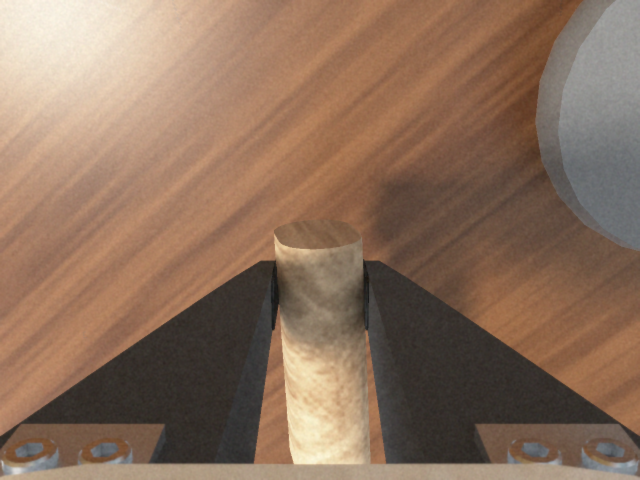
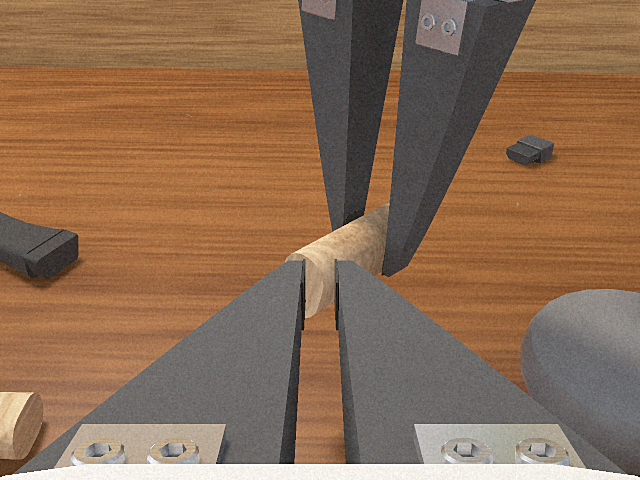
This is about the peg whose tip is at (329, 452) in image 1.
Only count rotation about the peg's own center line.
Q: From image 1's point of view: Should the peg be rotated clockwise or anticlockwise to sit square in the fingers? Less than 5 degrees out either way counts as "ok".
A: clockwise
